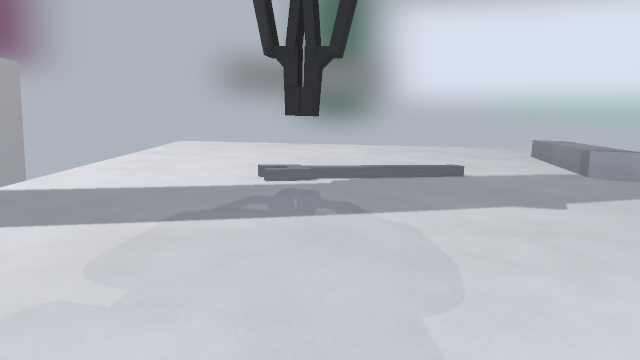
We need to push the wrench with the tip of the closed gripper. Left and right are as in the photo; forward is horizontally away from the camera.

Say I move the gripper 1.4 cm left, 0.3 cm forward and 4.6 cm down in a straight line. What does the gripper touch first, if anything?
The wrench
